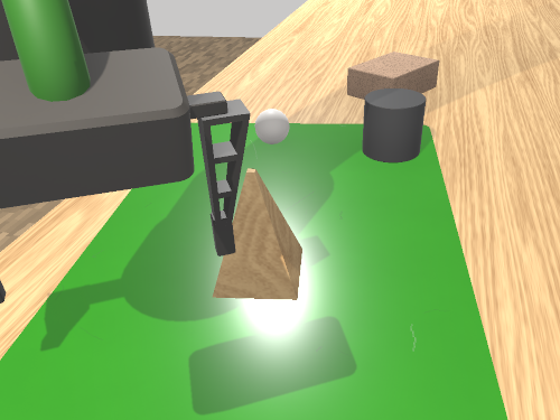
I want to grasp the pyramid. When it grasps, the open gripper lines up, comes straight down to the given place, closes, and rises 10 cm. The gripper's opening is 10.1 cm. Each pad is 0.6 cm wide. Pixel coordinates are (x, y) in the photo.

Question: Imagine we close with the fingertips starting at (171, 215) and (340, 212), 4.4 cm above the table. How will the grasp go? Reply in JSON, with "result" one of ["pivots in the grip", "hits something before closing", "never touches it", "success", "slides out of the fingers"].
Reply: {"result": "success"}
